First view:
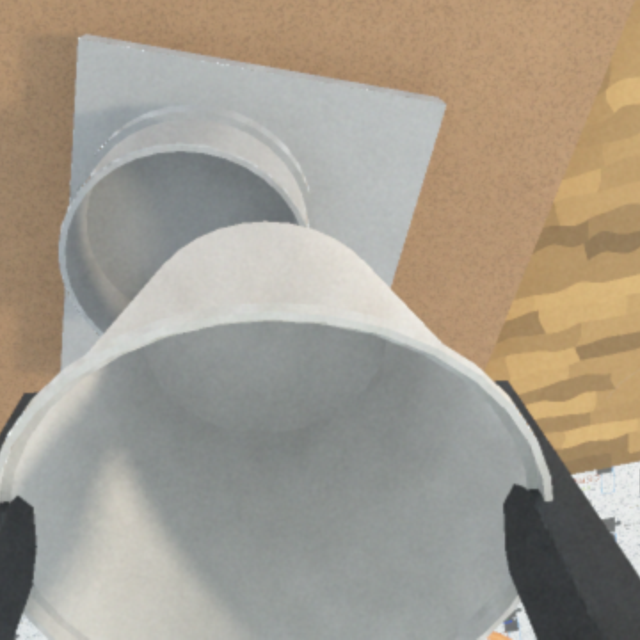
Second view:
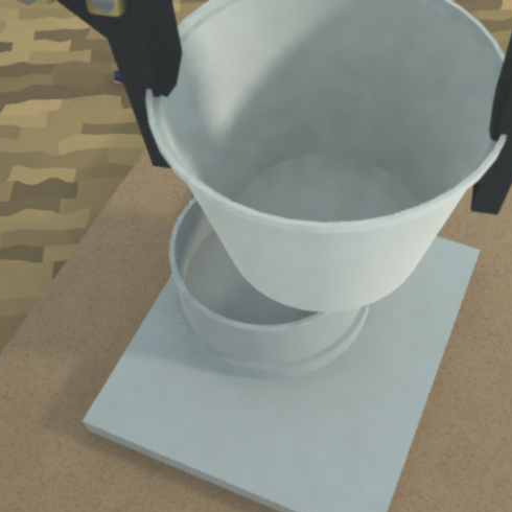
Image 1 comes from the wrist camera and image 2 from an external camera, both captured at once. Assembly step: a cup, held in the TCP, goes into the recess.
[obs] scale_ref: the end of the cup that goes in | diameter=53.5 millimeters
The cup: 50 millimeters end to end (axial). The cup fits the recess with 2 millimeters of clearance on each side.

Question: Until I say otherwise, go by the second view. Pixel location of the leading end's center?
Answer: x=325, y=227
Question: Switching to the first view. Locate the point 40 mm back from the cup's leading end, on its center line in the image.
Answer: x=268, y=490
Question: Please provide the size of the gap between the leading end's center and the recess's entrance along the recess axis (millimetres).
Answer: 20.2 mm
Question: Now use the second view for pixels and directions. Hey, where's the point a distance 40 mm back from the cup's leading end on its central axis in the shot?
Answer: x=327, y=115
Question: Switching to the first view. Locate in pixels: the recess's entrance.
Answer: x=186, y=266
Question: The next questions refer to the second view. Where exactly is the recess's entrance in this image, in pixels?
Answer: x=268, y=242
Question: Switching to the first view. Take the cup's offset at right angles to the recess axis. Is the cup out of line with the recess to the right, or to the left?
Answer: right
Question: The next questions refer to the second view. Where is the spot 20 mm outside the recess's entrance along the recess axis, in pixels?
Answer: x=265, y=200
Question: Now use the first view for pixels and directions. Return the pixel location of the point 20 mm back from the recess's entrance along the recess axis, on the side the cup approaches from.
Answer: x=176, y=312
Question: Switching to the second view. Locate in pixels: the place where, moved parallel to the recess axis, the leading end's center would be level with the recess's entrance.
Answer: x=324, y=269
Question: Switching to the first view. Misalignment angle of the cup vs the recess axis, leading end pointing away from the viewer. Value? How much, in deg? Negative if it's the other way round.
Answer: 0
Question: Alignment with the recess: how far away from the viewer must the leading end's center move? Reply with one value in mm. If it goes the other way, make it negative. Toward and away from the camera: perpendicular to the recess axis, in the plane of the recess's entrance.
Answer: -4.0
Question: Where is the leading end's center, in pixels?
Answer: x=264, y=336
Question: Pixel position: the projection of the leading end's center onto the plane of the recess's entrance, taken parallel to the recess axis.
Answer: x=263, y=287
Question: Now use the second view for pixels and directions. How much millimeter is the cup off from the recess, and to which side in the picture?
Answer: 16.2 mm to the right
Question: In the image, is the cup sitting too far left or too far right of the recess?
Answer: Right
